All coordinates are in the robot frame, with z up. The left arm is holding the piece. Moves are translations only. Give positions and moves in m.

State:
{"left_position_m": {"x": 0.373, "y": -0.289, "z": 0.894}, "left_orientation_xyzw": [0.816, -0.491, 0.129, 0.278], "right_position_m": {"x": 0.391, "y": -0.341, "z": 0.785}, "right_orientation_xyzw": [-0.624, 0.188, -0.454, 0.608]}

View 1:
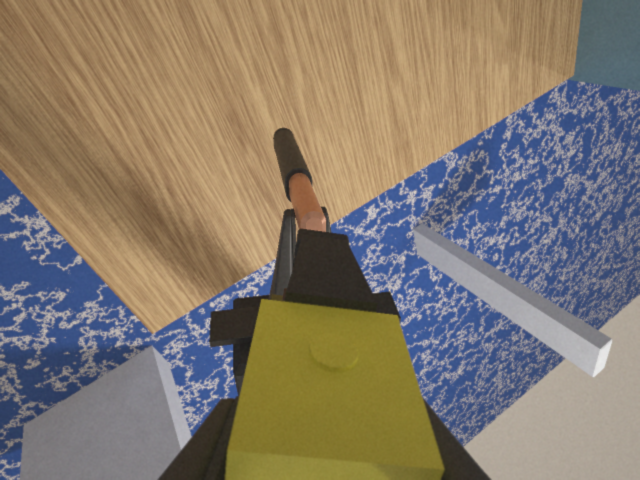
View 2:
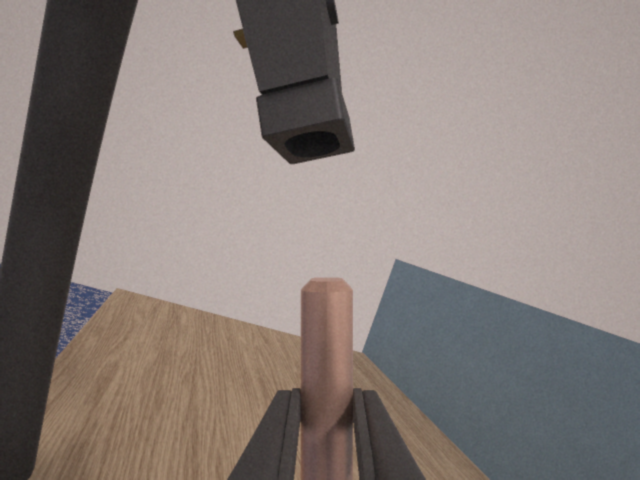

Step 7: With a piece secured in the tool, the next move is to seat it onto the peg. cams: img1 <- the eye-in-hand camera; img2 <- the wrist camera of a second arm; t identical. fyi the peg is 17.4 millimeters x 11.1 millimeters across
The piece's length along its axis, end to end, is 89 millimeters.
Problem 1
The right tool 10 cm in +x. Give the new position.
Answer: {"x": 0.491, "y": -0.341, "z": 0.785}
